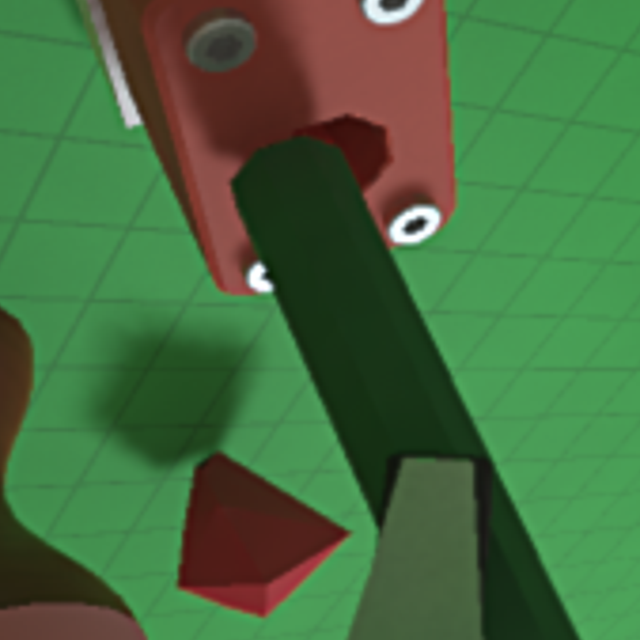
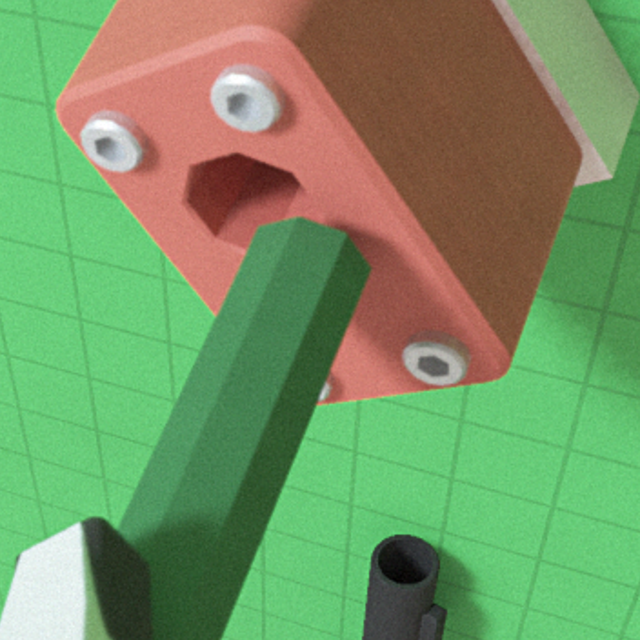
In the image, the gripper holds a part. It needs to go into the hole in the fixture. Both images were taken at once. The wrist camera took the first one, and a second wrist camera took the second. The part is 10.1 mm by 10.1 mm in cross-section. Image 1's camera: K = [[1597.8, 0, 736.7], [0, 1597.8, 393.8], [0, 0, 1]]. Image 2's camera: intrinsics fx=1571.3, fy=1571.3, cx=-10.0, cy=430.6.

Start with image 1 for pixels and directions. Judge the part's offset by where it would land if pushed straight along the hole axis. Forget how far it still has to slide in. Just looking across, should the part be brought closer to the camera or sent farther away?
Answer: farther away
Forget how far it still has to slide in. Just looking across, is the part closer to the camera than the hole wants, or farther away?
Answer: closer
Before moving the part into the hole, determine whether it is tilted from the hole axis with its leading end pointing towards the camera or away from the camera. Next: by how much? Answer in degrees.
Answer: 0 deg
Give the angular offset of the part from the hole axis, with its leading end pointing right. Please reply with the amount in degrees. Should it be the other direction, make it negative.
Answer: 1
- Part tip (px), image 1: (285, 173)
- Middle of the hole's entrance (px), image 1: (329, 164)
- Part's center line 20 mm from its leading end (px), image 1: (365, 345)
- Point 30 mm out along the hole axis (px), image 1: (457, 415)
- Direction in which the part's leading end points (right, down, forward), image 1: [-0.46, -0.79, 0.42]
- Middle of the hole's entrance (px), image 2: (251, 209)
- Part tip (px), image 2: (311, 257)
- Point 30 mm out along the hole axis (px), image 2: (118, 479)
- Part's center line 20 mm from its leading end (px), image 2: (233, 437)
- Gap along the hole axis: 2.9 mm
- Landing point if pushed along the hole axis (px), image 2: (322, 233)
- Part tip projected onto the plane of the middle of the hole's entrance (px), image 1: (274, 150)
